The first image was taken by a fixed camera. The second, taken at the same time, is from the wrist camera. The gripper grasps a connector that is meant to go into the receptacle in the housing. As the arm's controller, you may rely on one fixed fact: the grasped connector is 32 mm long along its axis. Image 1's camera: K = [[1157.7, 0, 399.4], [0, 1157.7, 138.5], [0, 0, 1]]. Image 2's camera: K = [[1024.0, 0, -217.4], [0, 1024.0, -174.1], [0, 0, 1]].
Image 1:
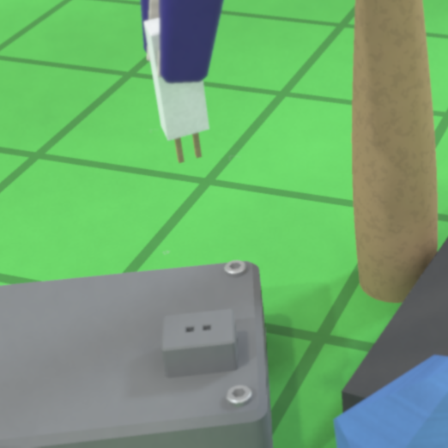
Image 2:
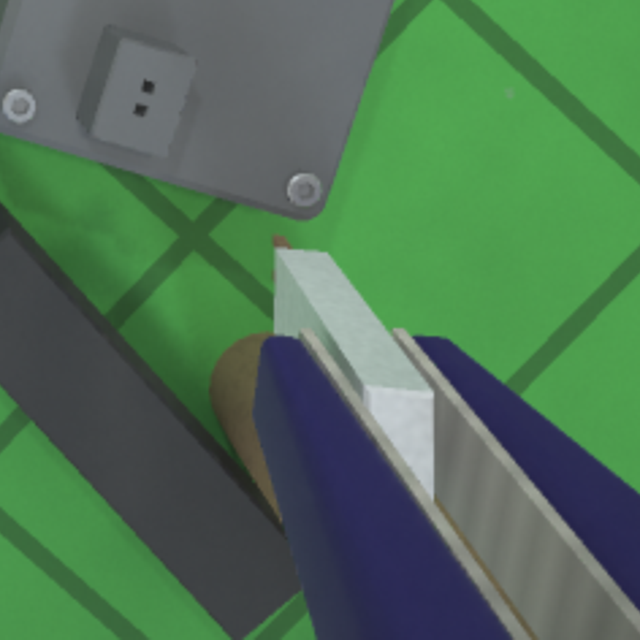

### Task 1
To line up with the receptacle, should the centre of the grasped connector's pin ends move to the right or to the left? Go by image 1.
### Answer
left

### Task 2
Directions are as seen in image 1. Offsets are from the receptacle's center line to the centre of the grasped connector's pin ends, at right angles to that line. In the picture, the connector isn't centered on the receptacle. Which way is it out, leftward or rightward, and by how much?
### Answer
Rightward, 2.9 mm

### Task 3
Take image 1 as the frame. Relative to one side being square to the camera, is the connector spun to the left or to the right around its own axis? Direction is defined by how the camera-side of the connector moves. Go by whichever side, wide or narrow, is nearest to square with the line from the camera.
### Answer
right

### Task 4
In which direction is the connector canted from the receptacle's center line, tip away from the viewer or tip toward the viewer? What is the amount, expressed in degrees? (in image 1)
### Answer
away, 12 deg

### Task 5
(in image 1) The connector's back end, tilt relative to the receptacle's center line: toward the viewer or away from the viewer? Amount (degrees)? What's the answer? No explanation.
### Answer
toward, 12 deg

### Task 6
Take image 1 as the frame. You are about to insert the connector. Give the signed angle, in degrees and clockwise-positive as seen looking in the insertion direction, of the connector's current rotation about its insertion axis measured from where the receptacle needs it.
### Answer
-17°

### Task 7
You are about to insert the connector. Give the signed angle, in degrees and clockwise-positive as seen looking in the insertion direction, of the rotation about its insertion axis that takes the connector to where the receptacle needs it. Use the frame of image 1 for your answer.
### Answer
+17°
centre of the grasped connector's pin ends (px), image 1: [189, 158]
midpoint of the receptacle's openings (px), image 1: [198, 328]
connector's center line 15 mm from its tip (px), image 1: [181, 98]
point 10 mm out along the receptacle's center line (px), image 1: [192, 289]
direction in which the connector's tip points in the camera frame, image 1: [-0.01, 0.74, 0.67]
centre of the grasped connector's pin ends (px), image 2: [278, 257]
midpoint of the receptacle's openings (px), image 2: [145, 99]
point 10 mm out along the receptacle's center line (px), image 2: [171, 123]
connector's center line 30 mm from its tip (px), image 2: [387, 428]
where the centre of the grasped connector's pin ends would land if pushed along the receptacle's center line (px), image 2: [136, 118]
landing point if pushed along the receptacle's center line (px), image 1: [212, 327]

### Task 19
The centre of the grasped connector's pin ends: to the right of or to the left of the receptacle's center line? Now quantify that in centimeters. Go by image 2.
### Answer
left, 0.11 cm

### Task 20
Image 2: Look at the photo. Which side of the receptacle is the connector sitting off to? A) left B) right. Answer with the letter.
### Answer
A
